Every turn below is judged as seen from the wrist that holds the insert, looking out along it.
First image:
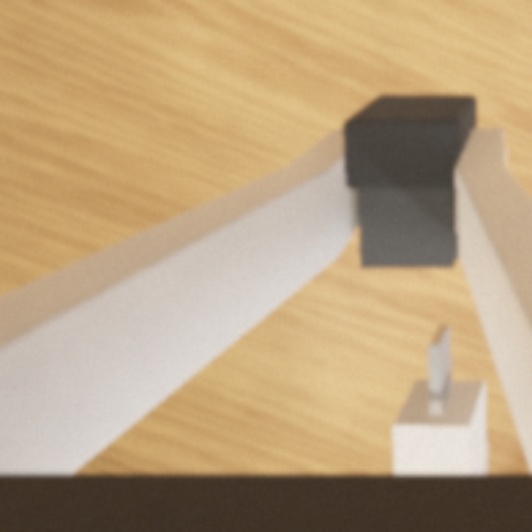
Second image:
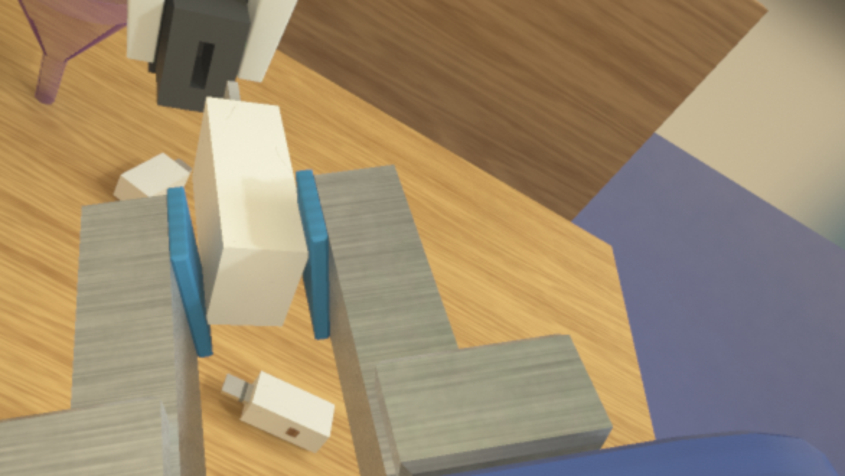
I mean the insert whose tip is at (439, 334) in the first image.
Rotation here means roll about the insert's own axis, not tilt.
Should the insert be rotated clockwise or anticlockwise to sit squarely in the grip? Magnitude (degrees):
17° anticlockwise
